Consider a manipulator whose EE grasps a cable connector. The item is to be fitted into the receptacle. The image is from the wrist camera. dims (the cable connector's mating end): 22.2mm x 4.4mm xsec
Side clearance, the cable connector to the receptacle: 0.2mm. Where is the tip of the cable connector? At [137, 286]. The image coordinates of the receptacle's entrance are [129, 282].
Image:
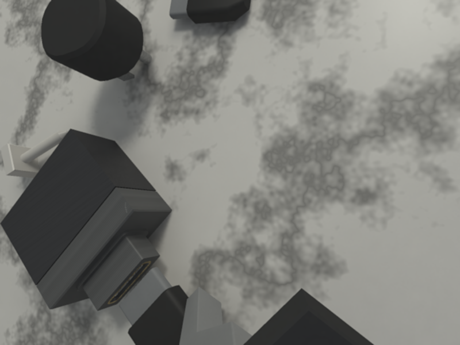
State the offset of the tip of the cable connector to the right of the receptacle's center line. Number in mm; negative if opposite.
1.8
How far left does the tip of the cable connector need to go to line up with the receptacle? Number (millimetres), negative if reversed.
1.8
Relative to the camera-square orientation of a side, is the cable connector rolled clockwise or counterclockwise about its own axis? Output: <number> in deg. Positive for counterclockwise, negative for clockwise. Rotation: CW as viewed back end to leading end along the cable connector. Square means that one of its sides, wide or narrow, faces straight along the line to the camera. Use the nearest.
35.8
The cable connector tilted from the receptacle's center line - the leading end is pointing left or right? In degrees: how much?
0.0°
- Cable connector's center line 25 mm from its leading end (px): [176, 340]
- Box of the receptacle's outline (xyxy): [109, 262, 148, 302]
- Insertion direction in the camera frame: [-0.65, -0.67, 0.36]
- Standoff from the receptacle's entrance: 3.0 mm
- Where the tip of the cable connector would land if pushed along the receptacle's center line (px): [133, 280]
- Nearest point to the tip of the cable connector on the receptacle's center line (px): [133, 288]
